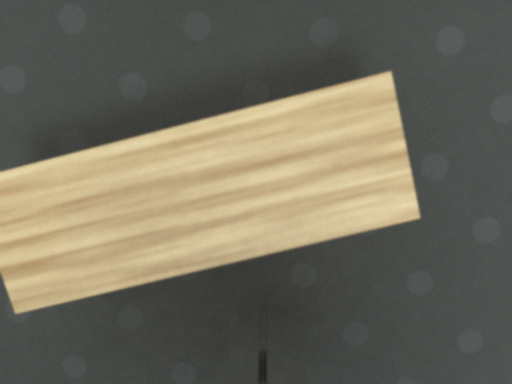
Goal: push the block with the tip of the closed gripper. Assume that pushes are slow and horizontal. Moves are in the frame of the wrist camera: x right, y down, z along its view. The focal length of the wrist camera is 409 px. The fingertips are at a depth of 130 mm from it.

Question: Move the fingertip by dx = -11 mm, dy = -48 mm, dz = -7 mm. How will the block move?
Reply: It slides, and turns counterclockwise by about 15° (seen from above).

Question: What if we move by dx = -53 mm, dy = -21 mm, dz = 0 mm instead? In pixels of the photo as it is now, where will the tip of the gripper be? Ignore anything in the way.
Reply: (98, 253)
